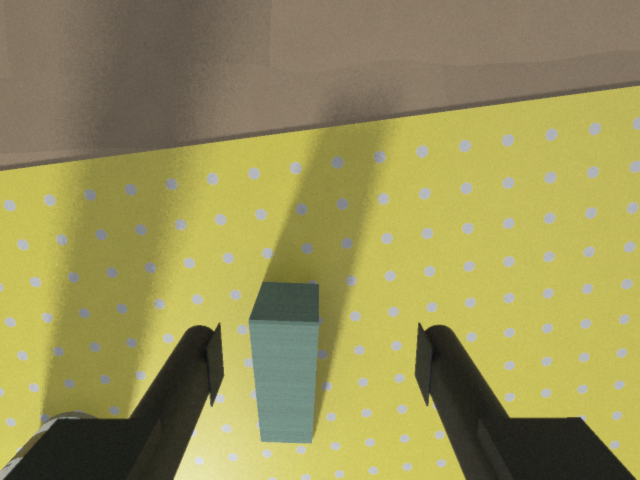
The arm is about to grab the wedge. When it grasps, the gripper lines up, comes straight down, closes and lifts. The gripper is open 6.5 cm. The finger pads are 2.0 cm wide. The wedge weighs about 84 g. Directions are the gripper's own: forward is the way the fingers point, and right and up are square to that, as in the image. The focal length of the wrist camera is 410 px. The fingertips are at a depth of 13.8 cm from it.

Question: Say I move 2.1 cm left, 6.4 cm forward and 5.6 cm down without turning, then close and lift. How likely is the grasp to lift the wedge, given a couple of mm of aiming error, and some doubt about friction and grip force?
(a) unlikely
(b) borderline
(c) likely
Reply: b

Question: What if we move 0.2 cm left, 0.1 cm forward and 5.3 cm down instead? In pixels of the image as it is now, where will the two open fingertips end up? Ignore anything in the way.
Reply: [227, 475] and [401, 474]

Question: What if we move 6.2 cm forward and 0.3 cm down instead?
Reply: [252, 287] and [386, 287]

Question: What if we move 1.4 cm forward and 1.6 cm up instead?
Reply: [228, 288] and [410, 287]

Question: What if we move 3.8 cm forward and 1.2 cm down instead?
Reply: [244, 328] and [394, 328]

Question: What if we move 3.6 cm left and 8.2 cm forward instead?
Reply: [189, 268] and [312, 268]

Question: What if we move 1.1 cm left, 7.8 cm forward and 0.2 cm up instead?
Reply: [234, 267] and [359, 267]

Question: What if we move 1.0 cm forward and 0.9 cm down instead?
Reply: [230, 358] and [408, 357]

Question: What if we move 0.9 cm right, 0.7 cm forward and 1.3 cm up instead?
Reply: [249, 306] and [438, 305]
